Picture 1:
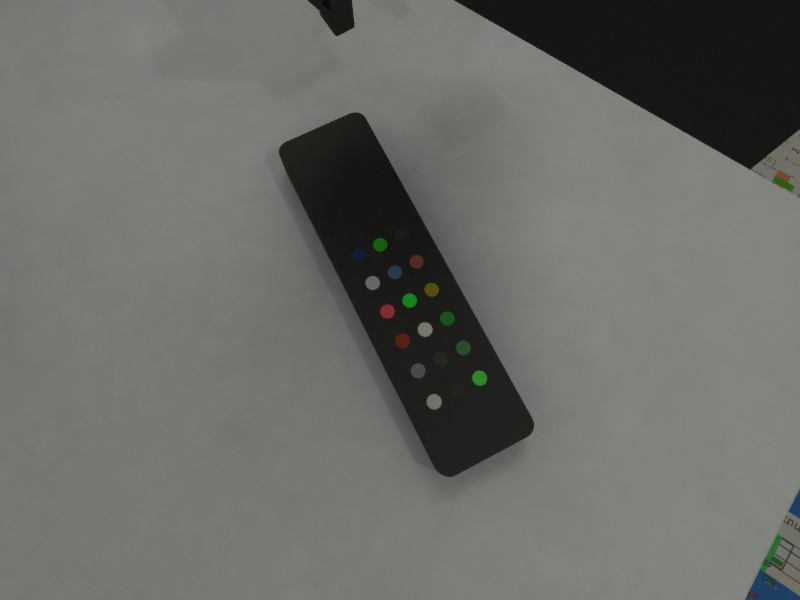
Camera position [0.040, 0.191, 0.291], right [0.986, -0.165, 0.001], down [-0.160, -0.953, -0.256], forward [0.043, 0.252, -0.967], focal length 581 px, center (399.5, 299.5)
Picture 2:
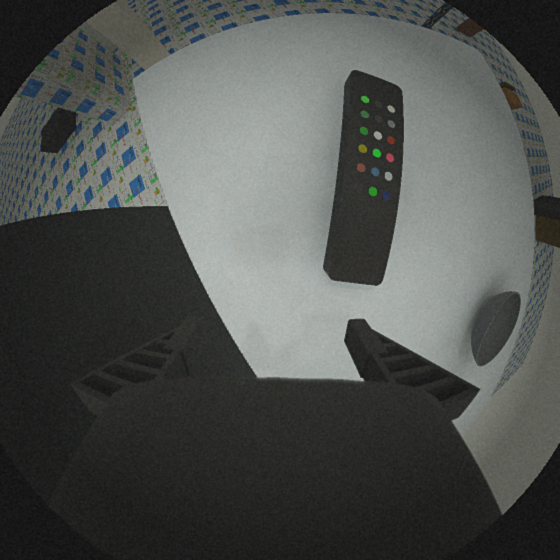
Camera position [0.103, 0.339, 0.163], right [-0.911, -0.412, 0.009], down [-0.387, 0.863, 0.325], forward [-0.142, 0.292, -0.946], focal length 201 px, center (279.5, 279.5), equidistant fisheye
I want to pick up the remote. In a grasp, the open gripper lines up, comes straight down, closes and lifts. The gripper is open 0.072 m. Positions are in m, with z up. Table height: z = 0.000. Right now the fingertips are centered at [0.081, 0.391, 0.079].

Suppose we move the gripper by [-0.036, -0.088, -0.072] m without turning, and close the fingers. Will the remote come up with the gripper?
Yes

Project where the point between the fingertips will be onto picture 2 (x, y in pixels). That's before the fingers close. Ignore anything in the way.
[362, 205]

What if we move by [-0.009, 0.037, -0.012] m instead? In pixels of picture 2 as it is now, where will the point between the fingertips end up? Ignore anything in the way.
[265, 368]

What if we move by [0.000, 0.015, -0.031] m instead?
[267, 323]

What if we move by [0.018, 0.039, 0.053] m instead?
[196, 450]

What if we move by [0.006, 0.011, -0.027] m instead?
[261, 317]

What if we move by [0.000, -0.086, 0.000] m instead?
[357, 167]

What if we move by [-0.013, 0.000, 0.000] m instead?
[298, 339]

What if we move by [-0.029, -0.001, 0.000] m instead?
[327, 347]

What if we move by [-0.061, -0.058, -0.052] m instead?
[382, 256]
